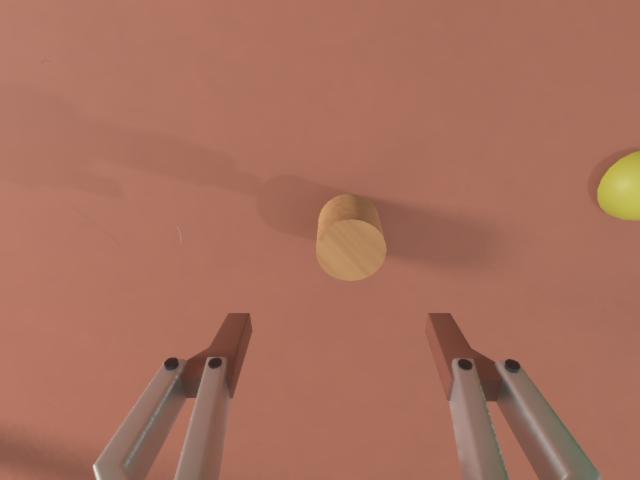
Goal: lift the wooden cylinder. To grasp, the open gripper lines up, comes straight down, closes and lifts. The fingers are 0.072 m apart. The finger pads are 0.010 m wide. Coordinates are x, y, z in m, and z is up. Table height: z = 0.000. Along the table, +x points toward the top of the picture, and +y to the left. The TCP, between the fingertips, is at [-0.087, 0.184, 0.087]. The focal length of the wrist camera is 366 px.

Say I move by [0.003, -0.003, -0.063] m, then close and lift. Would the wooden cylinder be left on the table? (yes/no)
no

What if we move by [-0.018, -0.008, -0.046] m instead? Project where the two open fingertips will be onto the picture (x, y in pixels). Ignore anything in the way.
[285, 293] and [417, 292]
